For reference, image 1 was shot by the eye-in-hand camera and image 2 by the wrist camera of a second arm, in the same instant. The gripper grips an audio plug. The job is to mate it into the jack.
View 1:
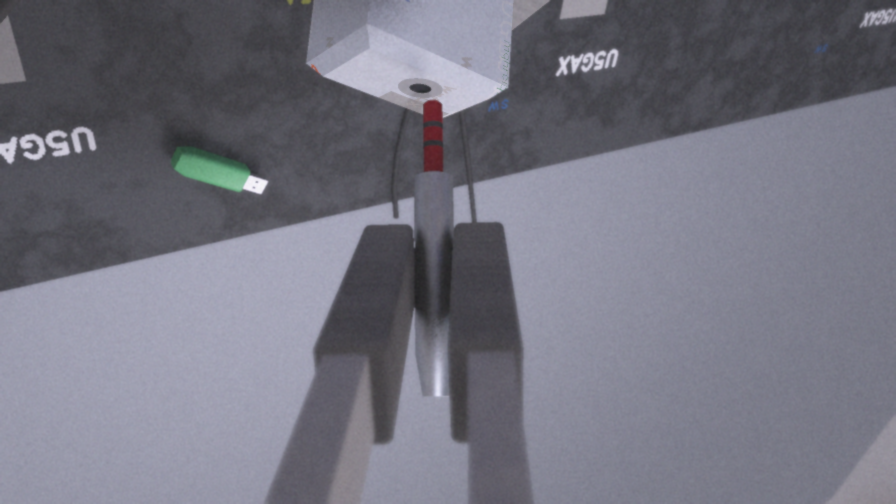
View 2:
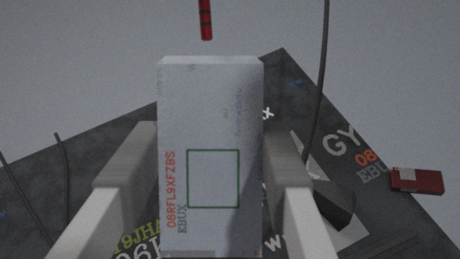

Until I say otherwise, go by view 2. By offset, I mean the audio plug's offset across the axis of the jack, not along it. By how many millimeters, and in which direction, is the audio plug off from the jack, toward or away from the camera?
5.3 mm toward the camera

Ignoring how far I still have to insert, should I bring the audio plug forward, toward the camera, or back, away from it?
I should bring it back.

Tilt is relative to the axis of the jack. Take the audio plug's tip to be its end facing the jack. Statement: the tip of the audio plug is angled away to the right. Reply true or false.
true

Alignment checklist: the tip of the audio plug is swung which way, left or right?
right

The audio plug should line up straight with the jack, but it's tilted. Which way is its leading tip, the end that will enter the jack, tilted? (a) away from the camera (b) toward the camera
a

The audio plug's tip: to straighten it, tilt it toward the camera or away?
Toward, by 3°.
